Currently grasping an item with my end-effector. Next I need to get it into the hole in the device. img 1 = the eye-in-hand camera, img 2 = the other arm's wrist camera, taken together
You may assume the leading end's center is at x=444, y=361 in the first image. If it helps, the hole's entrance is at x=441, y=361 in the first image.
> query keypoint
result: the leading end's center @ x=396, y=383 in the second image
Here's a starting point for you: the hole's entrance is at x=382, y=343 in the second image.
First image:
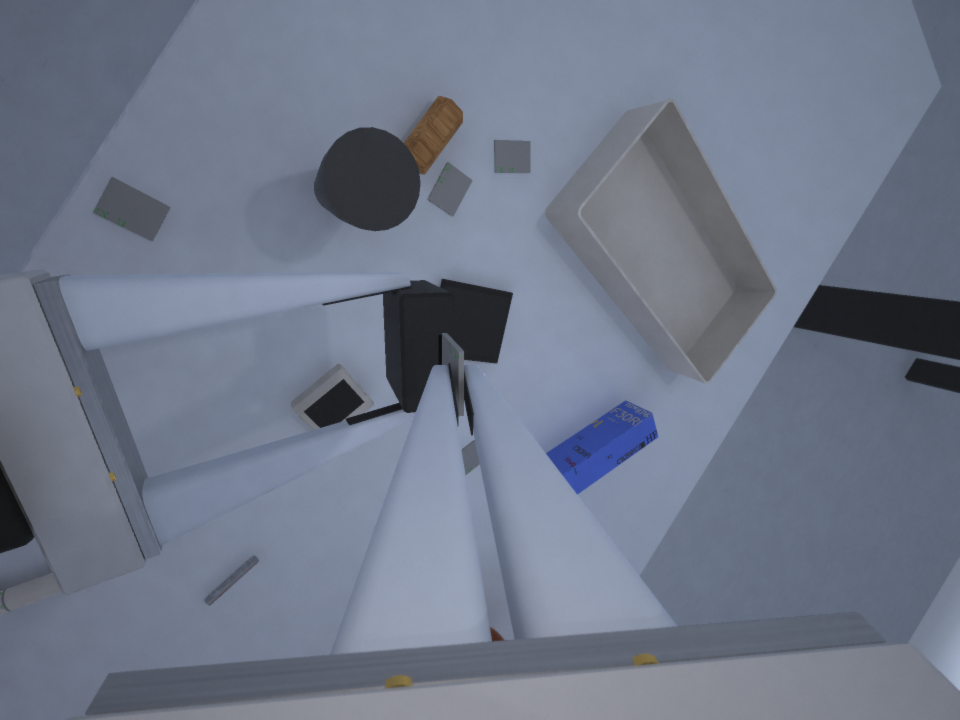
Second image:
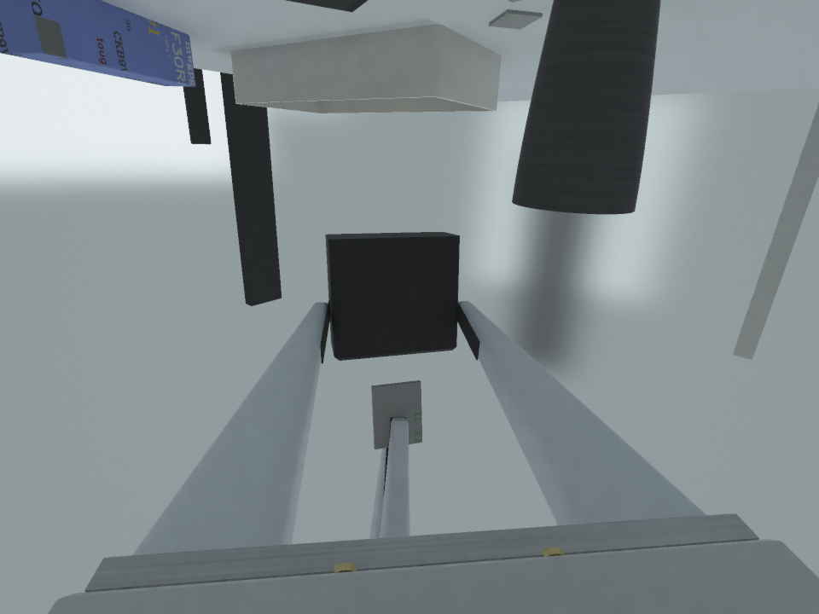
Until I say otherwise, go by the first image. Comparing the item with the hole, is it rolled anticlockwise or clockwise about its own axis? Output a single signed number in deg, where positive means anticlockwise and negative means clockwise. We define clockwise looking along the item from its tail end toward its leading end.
0
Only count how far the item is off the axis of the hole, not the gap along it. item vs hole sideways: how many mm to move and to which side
3.7 mm, right
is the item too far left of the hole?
yes
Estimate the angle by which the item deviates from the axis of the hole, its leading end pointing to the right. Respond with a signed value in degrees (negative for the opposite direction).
4
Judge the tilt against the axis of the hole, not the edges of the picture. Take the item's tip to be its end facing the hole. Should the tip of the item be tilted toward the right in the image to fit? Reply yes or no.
no
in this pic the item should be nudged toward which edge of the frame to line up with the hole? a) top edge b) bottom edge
b
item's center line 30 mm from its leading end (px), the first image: x=460, y=382
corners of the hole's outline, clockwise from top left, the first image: x=438, y=335, x=444, y=334, x=444, y=386, x=438, y=387
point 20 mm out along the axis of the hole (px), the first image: x=453, y=373
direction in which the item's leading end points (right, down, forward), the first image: [-0.25, -0.25, 0.93]
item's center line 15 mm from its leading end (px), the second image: x=397, y=412
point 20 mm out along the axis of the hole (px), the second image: x=383, y=382
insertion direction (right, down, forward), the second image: [0.00, -0.97, -0.25]
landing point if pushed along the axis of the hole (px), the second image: x=395, y=345
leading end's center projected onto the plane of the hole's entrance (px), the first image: x=433, y=350
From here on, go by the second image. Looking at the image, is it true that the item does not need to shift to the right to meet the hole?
Yes
